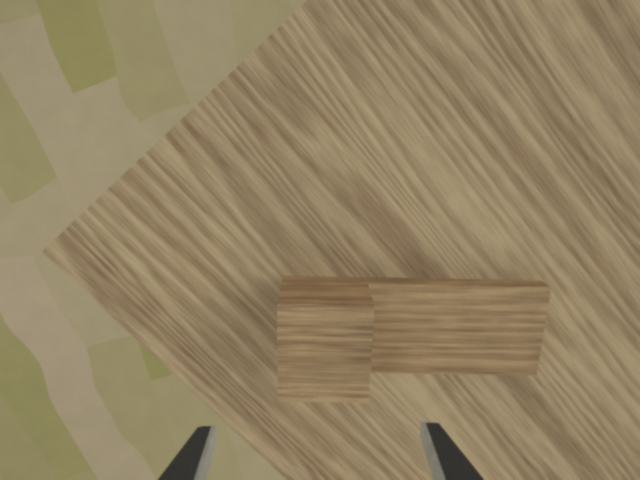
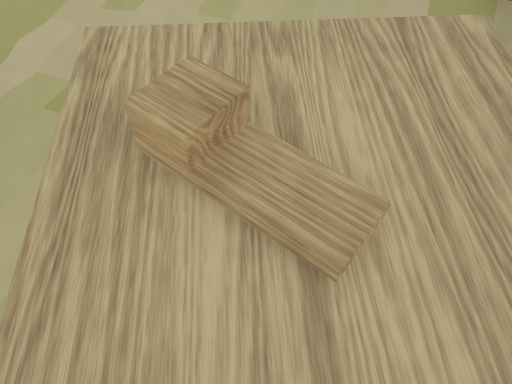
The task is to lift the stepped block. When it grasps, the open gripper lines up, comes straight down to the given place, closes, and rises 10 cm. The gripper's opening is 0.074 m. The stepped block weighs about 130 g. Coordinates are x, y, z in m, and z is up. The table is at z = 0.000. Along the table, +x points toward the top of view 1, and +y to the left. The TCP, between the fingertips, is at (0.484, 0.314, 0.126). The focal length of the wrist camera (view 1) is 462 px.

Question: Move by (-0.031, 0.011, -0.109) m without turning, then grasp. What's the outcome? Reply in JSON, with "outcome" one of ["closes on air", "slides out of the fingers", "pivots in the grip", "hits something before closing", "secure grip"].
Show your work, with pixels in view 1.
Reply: Open fingertips: (237, 354) and (359, 352)
Their height above the table: 0.016 m
Way in: a finger hits the stepped block at (366, 372).
Answer: {"outcome": "hits something before closing"}

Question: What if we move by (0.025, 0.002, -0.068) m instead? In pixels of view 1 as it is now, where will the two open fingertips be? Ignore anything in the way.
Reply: (237, 295) and (388, 293)

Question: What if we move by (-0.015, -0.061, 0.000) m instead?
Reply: (383, 464) and (581, 461)

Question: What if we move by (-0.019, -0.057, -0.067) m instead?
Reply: (356, 375) and (499, 373)

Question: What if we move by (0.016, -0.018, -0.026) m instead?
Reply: (270, 355) and (450, 353)
